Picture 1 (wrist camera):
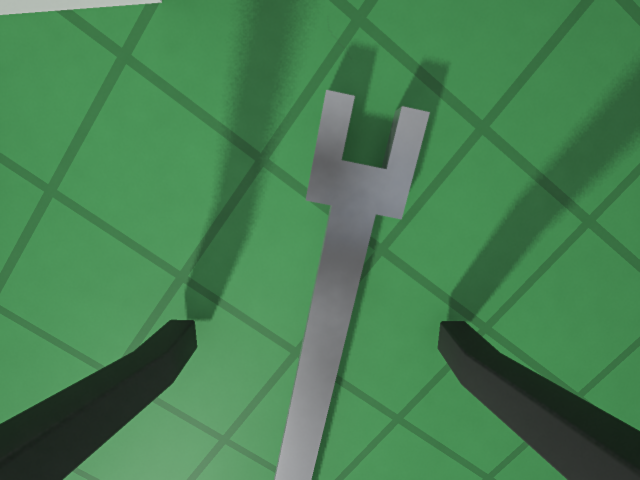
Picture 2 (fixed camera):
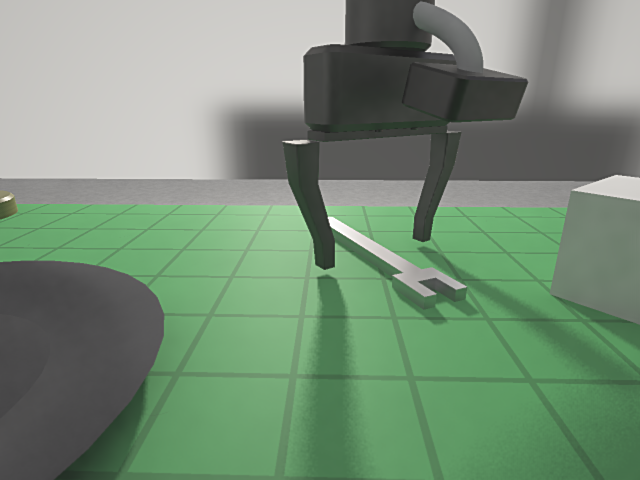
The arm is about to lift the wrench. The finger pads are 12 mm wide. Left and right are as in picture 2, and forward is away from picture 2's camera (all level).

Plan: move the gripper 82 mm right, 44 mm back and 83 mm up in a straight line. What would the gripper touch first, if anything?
Nothing
